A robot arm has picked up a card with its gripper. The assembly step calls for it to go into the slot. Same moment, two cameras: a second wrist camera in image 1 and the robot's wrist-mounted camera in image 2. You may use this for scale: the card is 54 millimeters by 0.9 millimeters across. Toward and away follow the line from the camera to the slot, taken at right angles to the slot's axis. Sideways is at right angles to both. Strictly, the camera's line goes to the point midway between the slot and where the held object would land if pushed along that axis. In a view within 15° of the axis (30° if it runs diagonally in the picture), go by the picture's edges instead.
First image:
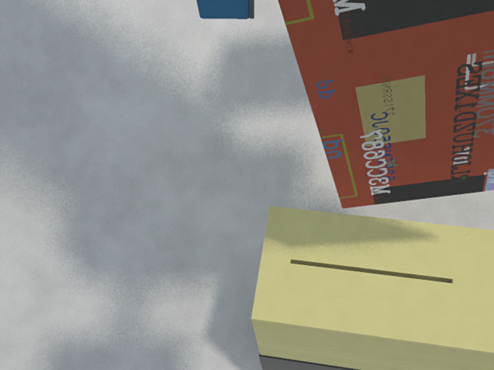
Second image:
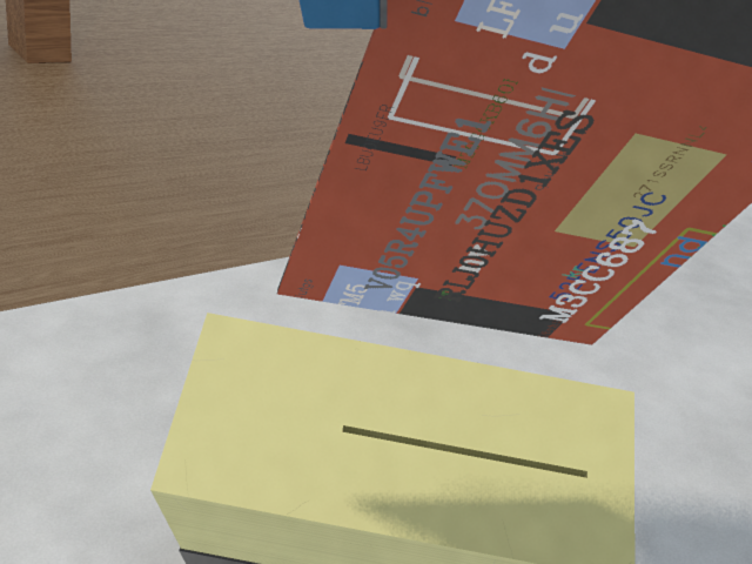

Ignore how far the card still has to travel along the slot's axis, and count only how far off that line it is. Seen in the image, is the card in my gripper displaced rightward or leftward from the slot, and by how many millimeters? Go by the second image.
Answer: Leftward, 13.1 mm

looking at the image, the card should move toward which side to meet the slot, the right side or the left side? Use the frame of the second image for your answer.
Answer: the right side

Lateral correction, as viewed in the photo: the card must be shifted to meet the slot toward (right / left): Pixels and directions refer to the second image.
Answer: Right

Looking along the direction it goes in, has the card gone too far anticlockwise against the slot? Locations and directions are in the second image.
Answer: Yes

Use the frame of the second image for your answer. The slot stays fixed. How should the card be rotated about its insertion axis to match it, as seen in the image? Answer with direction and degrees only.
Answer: clockwise 9 degrees

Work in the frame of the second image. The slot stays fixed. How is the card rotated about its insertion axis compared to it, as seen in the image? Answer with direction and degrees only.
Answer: counterclockwise 9 degrees

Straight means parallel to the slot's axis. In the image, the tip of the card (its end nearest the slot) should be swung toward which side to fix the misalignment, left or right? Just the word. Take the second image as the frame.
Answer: right

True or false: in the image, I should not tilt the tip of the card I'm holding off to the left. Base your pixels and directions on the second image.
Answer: True

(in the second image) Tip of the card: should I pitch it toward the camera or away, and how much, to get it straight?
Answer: Away, 5°
